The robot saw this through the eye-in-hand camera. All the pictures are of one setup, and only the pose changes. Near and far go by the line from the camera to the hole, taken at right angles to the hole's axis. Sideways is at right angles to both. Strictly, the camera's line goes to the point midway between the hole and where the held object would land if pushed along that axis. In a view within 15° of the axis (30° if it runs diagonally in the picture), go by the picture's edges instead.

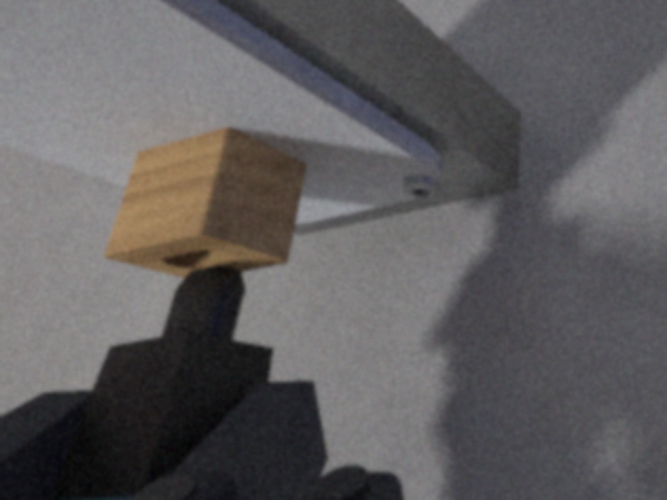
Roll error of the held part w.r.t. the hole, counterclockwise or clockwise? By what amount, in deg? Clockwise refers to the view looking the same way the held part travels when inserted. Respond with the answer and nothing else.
counterclockwise, 2.1°
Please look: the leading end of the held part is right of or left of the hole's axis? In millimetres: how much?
right, 2.0 mm
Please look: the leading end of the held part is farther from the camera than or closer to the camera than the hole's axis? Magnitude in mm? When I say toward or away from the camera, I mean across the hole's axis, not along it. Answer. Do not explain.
farther, 1.8 mm
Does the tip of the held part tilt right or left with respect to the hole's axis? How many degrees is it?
right, 1.5°

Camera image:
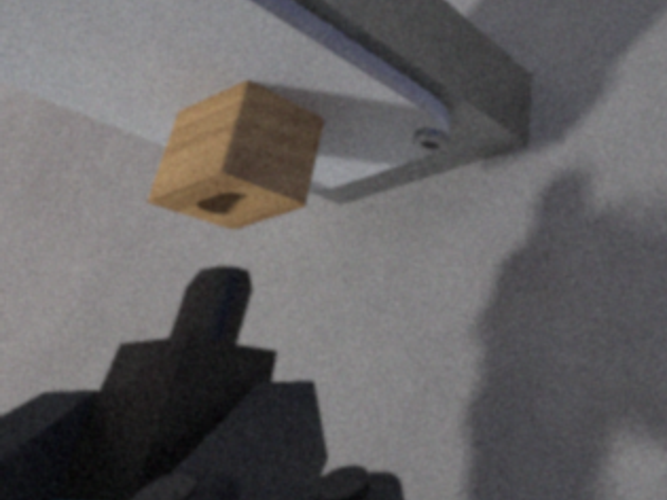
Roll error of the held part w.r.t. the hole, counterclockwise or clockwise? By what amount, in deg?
clockwise, 0.9°
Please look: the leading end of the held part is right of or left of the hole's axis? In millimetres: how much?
right, 1.7 mm
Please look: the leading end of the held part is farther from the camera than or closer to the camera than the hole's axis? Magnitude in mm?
closer, 3.7 mm
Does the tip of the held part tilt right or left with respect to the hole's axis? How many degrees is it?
right, 1.8°

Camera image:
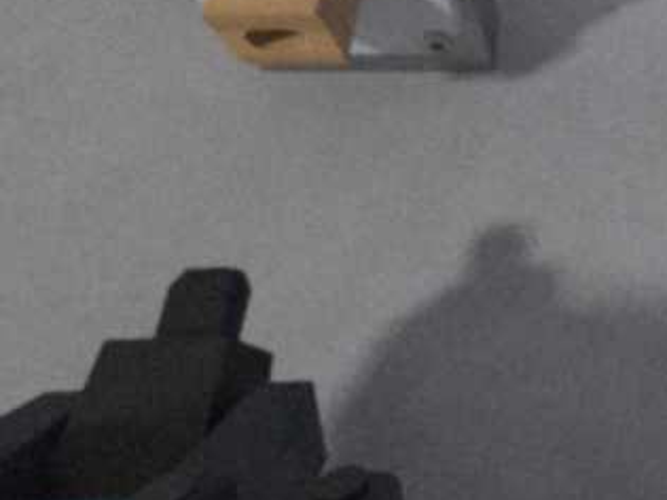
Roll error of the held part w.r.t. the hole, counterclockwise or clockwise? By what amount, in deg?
0.0°
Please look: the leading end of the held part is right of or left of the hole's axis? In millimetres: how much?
0.0 mm
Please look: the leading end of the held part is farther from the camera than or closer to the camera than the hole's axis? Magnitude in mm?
0.0 mm
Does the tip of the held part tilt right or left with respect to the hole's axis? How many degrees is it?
0.0°
